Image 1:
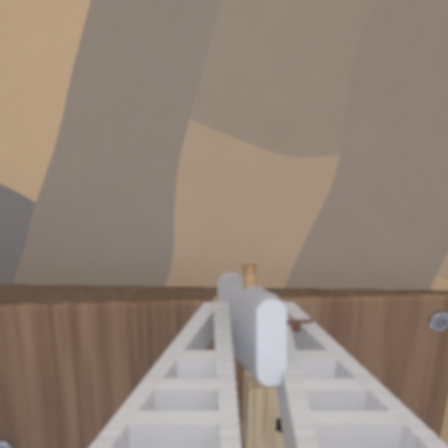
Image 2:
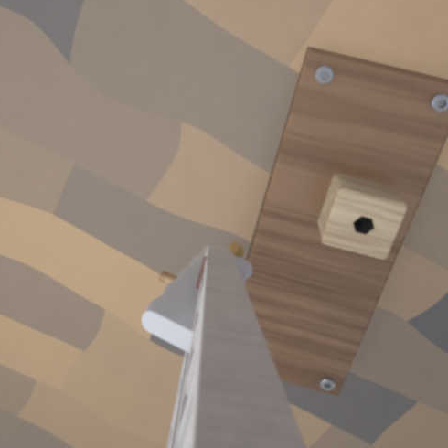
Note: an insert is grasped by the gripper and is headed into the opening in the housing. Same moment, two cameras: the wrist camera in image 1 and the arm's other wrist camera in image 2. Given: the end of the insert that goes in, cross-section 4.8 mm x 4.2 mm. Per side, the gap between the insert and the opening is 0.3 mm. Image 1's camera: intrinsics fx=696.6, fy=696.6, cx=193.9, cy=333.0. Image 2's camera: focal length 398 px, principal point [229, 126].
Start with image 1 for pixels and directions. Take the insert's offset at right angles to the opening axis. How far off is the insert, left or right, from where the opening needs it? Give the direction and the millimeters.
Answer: 6.1 mm left

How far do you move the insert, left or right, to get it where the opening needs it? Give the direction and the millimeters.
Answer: 6.1 mm right

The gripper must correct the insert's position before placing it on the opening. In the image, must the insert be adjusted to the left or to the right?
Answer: To the right

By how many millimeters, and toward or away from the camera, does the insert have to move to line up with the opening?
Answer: 32.5 mm away from the camera.

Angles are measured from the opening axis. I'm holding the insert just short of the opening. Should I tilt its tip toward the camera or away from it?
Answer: Toward the camera.

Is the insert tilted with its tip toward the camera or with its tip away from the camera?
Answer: It's tilted 13° with its tip away from the camera.

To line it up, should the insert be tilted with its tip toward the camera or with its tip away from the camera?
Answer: Tilt it 13° with its tip toward the camera.

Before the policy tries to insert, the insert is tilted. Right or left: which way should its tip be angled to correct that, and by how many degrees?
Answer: Right, 9 degrees

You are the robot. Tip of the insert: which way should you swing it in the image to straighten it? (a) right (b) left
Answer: a

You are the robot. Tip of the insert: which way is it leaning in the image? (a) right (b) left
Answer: b
